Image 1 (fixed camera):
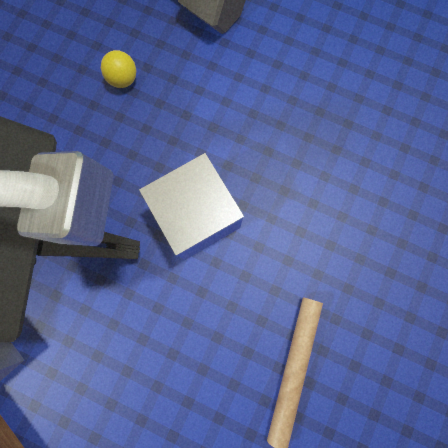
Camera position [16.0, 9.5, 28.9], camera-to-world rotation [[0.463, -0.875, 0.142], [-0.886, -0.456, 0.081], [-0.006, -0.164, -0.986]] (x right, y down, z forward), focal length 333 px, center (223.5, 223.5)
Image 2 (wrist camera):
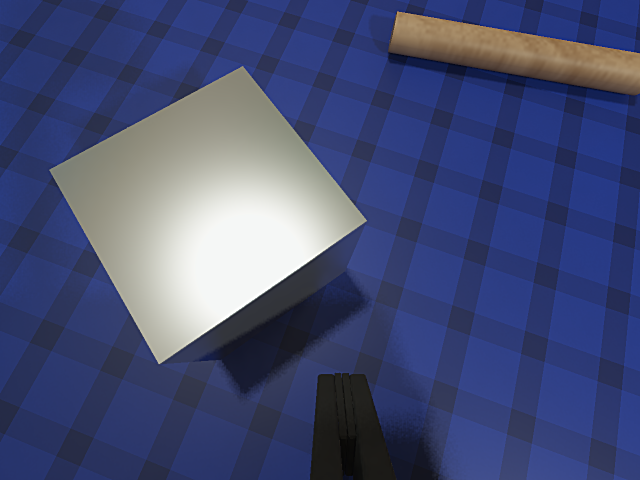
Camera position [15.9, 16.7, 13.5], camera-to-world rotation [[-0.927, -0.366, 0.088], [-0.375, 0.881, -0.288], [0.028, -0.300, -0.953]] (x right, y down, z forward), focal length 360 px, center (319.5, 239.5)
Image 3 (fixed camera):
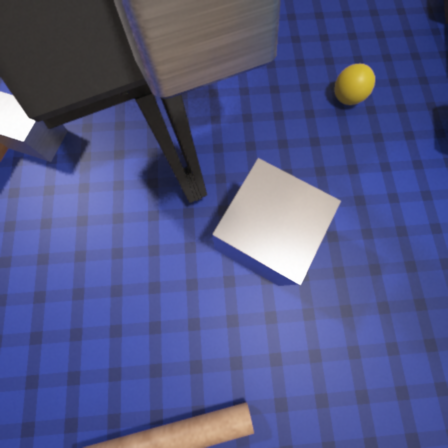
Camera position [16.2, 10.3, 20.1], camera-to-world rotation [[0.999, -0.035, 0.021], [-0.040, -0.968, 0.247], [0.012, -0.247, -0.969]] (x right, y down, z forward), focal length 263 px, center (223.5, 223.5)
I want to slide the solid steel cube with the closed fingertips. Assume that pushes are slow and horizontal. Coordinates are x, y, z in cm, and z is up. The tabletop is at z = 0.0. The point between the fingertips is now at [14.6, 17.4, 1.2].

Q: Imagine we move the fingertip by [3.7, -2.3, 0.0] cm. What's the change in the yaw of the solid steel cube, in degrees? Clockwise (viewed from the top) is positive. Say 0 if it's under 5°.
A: 0

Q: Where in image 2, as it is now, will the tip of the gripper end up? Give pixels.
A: [264, 280]

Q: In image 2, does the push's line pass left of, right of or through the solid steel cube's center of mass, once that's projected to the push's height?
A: Through it

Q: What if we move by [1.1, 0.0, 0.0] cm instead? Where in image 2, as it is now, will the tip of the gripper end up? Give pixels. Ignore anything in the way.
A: [309, 377]
